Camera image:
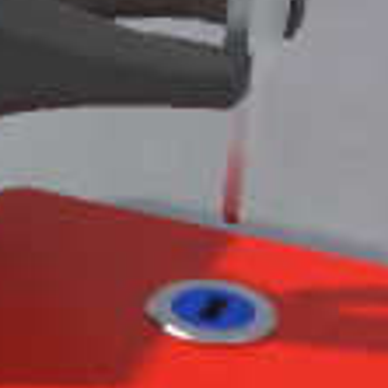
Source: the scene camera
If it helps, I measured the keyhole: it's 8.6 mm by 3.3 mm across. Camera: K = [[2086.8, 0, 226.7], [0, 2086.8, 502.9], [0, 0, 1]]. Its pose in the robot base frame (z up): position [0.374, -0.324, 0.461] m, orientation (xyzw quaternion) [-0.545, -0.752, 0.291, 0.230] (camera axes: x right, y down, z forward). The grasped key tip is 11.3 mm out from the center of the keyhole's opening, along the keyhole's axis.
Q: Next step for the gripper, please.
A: Move the grasped key 2 mm left and 10 mm towards the camera. Then push it straight in.

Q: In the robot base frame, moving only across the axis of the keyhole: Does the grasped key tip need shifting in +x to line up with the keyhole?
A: yes

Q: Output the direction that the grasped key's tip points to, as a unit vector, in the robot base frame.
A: [0.24, -0.01, -0.97]

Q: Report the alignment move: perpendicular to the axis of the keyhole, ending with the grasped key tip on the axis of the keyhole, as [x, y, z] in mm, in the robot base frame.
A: [9.8, 0.5, 2.4]

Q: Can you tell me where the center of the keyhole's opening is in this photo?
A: (213, 308)

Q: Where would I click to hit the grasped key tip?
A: (234, 221)

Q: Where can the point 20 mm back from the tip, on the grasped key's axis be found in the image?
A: (248, 107)

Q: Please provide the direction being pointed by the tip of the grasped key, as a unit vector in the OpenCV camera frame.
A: [-0.11, 0.83, 0.54]

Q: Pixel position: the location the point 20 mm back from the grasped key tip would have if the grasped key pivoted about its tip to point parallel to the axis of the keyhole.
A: (247, 107)

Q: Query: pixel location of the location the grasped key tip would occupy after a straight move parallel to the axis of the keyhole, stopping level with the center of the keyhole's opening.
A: (227, 282)

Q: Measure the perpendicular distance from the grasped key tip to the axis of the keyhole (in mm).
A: 10
